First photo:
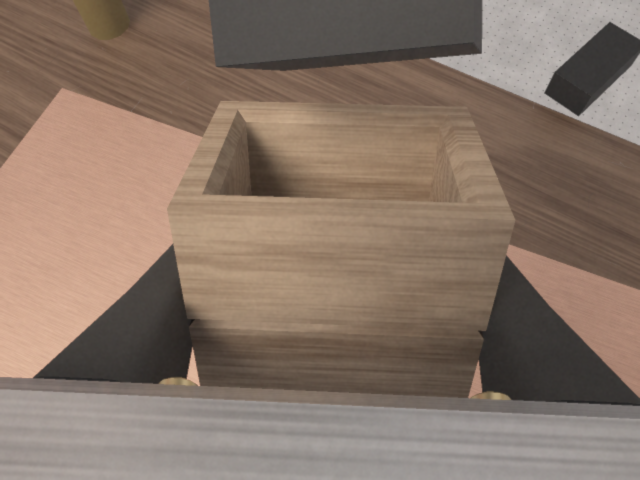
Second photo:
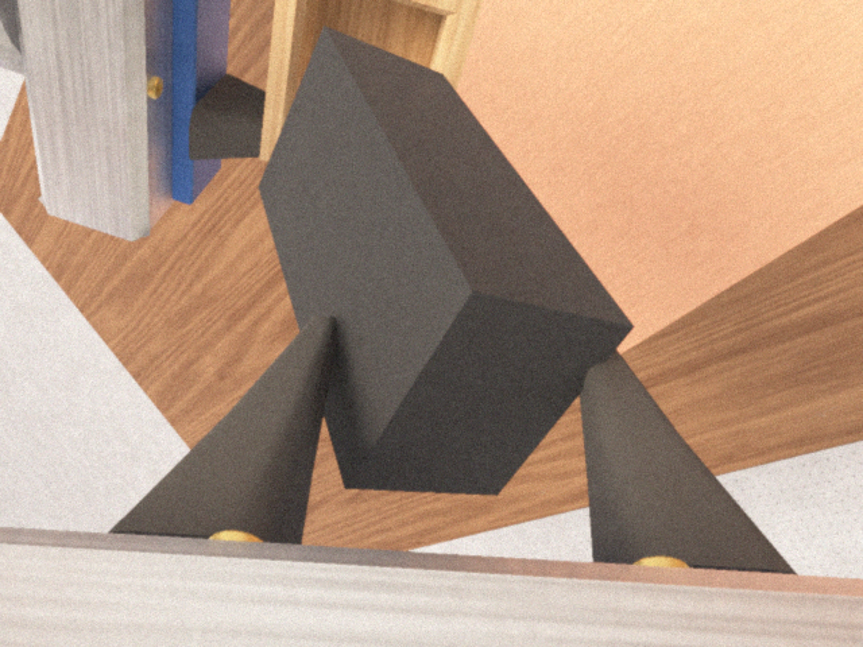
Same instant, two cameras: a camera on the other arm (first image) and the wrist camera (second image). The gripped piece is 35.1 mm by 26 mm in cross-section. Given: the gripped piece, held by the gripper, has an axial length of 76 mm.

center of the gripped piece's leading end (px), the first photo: (358, 60)
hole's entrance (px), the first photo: (341, 149)
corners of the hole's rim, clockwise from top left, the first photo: (245, 113), (440, 118), (465, 196), (216, 188)
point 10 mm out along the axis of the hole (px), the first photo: (343, 92)
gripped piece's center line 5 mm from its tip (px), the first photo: (357, 25)
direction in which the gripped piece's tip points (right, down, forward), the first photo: [0.07, 0.96, 0.26]
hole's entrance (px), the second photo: (361, 86)
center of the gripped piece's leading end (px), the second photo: (349, 130)
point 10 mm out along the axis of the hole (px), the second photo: (354, 108)
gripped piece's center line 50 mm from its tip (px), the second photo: (425, 285)
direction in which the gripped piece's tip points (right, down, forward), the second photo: [-0.31, -0.66, 0.69]
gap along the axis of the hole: 15.2 mm
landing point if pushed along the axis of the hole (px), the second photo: (359, 95)
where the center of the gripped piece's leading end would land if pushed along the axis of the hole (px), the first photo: (354, 150)

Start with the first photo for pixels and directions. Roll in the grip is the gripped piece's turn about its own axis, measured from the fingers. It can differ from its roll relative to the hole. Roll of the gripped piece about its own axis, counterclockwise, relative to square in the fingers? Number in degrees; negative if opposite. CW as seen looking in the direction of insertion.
-28.1

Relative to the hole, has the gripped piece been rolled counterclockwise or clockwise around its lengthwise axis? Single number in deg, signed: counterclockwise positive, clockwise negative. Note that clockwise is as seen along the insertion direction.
-14.6

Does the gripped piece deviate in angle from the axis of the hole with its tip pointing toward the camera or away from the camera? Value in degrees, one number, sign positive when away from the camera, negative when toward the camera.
-21.2

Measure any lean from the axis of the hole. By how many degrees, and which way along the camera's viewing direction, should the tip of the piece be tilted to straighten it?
21.2° away from the camera

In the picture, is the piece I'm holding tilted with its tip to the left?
No

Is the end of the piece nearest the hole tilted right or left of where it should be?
right

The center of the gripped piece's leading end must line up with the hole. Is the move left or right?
left

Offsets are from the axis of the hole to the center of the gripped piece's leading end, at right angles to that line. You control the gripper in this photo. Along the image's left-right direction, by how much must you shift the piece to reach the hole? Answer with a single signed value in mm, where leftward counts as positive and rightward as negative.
+2.2 mm
